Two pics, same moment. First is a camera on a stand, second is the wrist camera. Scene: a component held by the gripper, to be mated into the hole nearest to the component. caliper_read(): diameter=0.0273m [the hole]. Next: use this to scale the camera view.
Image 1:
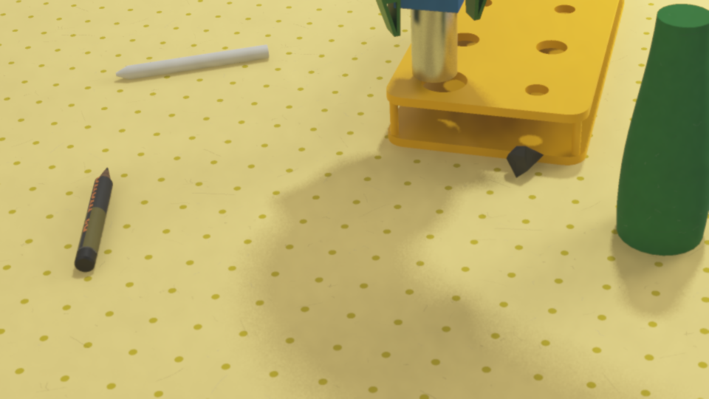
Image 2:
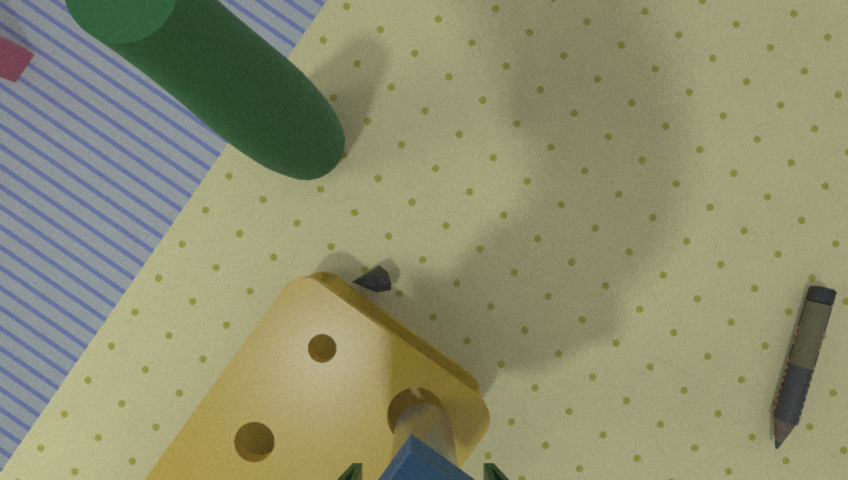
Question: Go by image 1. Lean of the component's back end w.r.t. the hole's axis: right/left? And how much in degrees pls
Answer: 0 degrees

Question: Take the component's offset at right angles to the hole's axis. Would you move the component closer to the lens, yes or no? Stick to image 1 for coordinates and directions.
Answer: Yes

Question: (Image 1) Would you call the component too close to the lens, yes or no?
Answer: No
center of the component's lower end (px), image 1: [434, 71]
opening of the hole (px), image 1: [444, 80]
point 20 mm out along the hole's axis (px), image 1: [443, 50]
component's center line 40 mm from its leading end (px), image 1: [433, 9]
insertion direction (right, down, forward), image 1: [0.05, 0.82, 0.57]
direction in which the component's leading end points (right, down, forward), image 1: [0.05, 0.82, 0.57]
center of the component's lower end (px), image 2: [423, 432]
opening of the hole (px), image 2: [415, 416]
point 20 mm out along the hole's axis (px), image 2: [414, 440]
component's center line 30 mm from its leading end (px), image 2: [423, 475]
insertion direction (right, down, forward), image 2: [0.00, 0.00, 1.00]
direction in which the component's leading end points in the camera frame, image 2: [0.00, 0.00, 1.00]
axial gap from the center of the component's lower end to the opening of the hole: 4 mm
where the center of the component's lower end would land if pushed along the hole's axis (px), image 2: [423, 427]
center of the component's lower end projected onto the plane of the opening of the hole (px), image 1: [434, 78]
